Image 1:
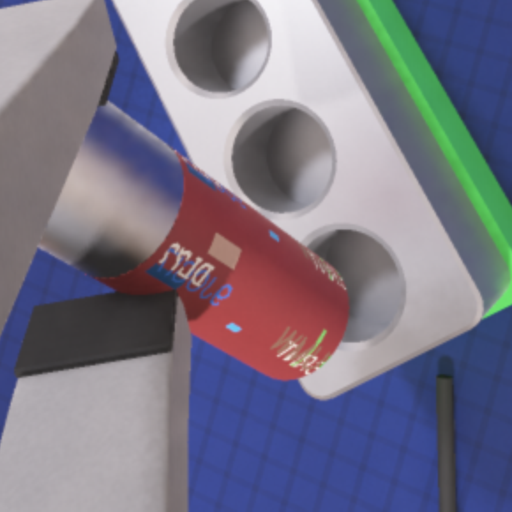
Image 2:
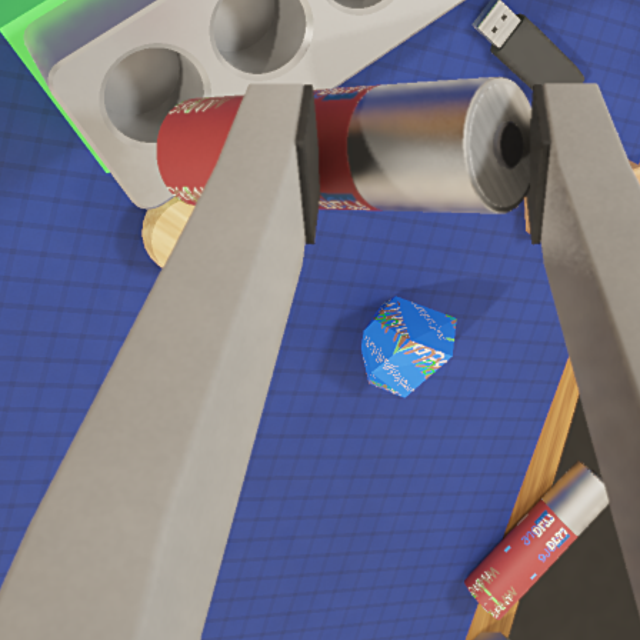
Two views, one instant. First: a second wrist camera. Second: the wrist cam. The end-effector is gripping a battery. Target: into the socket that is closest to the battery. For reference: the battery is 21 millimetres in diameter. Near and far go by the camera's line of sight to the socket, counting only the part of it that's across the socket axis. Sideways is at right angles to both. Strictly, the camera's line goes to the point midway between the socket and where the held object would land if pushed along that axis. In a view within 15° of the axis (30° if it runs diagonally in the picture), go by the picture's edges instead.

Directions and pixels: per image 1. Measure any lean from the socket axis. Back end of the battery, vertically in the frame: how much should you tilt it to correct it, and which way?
31°, down
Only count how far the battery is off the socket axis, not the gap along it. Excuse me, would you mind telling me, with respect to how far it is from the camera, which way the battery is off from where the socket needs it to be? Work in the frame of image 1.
Too near the camera
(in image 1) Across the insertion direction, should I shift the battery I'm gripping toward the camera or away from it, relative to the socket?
I should shift it away from the camera.
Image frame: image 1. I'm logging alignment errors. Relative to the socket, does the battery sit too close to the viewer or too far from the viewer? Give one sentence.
It sits too close to the viewer.
